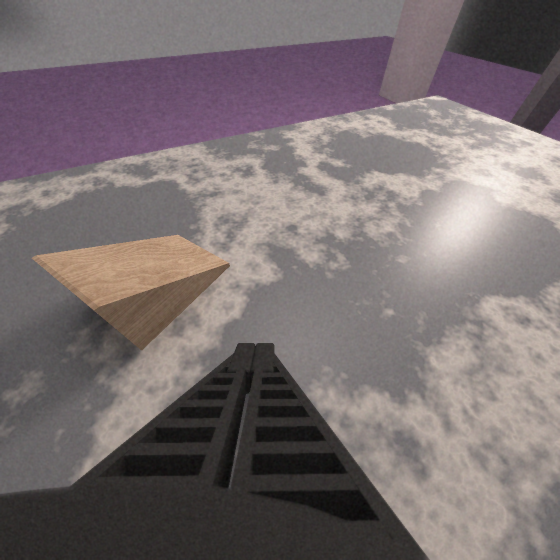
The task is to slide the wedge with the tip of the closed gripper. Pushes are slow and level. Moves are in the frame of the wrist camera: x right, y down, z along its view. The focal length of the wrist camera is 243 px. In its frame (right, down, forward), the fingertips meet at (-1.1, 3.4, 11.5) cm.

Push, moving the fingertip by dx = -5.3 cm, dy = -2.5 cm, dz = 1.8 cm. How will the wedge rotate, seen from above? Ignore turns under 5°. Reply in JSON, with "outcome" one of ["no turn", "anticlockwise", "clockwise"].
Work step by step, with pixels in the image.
The push goes from (255, 352) to (161, 297).
In the image, it goes mostly left.
The center of mass is at (139, 281). Projected to the push's height, it's at (143, 286).
The push's line passes through the center of mass.
Pushing left, through the center of mass, slides it with almost no turn.
Answer: {"outcome": "no turn"}
